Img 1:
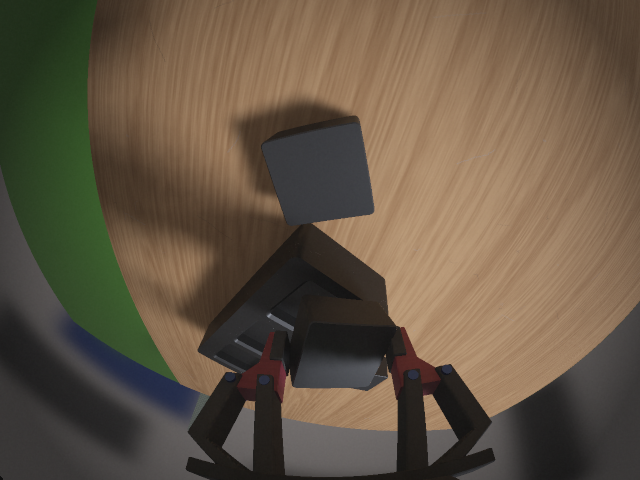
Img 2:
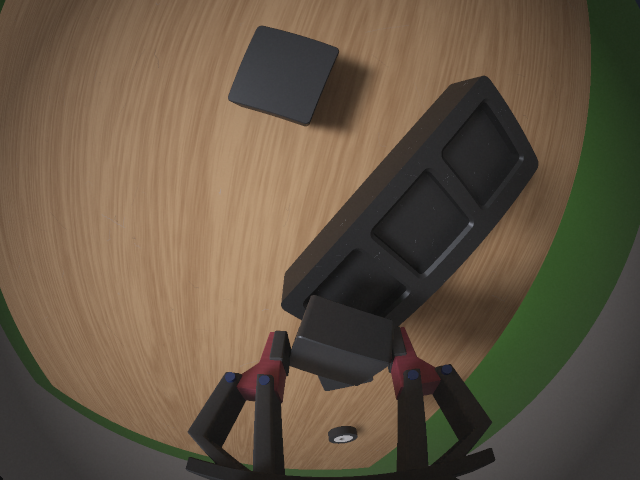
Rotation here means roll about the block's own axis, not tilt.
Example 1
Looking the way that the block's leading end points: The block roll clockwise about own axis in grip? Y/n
yes
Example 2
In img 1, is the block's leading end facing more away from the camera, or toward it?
away
